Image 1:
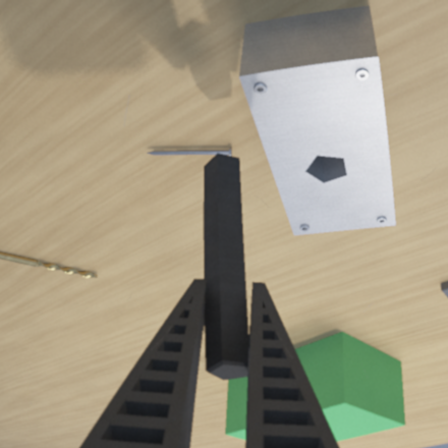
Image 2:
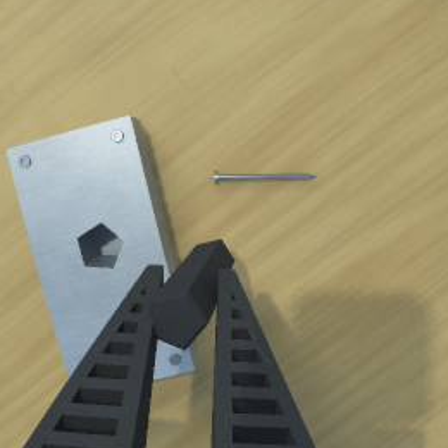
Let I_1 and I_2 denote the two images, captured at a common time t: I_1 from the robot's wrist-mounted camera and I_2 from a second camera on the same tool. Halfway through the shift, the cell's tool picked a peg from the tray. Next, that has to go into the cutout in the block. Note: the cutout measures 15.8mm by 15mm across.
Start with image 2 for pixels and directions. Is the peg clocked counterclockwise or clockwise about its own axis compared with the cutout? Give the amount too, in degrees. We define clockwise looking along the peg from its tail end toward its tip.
clockwise, 17°

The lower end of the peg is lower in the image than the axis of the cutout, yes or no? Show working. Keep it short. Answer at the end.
Tip at [213, 258], cutout at [99, 247]
Gap along the axis ≈ 2.3 mm
Pushed straight in, it lands at [213, 257]
Its miss has a component of 11.4 px down in the image
Scale that way ≈ 3.04 px/mm
Offset = 11.4 / 3.04 = 3.8 mm
So: yes

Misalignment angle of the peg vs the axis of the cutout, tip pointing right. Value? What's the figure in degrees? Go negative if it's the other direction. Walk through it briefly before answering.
Tip at [213, 258]
50 mm back along its center line: [193, 291]
If it were straight, that would be at [212, 287]
The difference has a component of 19.4 px left
At about 3.93 px/mm, that's 19.4 / 3.93 = 4.9 mm
Its tail end leans asin(4.9 / 50) = 6° that way, so its tip points right
So: 6

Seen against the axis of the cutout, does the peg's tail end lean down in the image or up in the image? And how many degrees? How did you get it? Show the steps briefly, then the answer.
Tip at [213, 258]
50 mm back along its center line: [193, 291]
If it were straight, that would be at [212, 287]
The difference has a component of 4.2 px down in the image
At about 3.86 px/mm, that's 4.2 / 3.86 = 1.1 mm
Its tail end leans asin(1.1 / 50) = 1° that way, so its tip points up in the image
So: down, 1°
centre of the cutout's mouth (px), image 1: [327, 168]
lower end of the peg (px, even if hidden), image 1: [223, 164]
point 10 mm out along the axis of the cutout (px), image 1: [328, 189]
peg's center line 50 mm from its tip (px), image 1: [226, 283]
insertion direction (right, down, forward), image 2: [-0.06, -0.18, 0.98]
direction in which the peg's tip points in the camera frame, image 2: [0.03, -0.20, 0.98]
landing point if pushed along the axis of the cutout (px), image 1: [223, 159]

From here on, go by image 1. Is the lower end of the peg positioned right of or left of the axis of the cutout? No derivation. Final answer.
left

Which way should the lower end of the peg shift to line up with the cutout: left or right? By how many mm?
right, 37.4 mm
